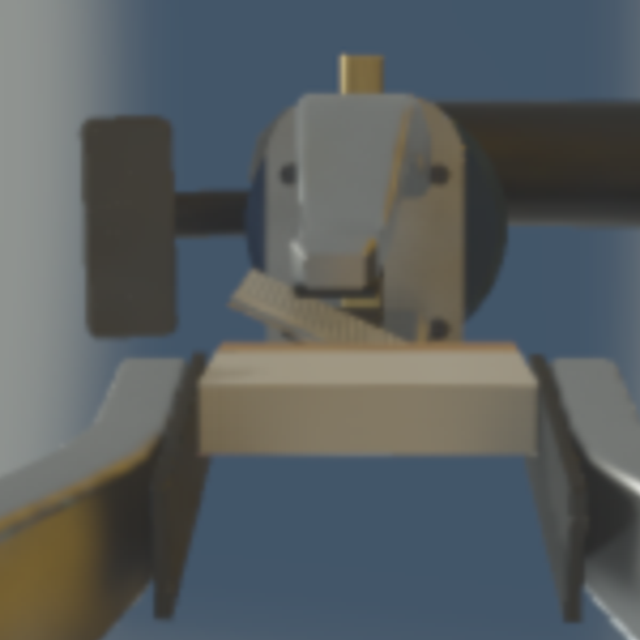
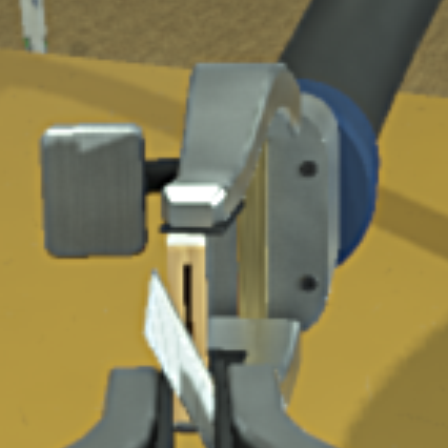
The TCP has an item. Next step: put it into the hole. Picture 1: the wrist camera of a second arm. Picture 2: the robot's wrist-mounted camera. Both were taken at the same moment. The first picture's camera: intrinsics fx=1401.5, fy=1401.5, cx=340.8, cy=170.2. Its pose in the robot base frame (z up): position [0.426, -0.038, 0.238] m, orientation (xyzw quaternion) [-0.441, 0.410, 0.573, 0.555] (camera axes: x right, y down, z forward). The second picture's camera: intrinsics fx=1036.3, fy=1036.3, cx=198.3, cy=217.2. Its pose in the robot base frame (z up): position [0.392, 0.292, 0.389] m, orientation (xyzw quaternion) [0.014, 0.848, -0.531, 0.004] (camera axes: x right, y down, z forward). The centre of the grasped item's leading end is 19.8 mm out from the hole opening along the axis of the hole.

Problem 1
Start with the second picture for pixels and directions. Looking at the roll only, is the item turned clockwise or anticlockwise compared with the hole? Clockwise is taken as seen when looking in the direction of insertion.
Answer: anticlockwise
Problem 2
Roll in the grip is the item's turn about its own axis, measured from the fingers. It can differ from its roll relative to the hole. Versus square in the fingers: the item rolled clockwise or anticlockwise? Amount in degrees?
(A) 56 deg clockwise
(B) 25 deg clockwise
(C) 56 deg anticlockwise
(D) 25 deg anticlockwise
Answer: D
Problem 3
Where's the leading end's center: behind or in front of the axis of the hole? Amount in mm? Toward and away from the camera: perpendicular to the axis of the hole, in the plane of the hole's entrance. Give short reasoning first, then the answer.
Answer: Leading end at (190, 339), hole at (188, 337)
Gap along the axis ≈ 19.8 mm
Pushed straight in, it lands at (189, 308)
Its miss has a component of 29.1 px toward the viewer
Scale that way ≈ 4.98 px/mm
Offset = 29.1 / 4.98 = 5.8 mm
Answer: in front, 5.8 mm
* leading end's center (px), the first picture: (323, 348)
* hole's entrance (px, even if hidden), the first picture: (367, 374)
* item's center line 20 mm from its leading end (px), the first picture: (328, 323)
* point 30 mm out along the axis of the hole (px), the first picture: (367, 332)
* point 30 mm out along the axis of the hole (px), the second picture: (188, 392)
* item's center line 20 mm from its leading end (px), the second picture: (190, 379)
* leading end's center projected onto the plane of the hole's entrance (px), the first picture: (318, 377)
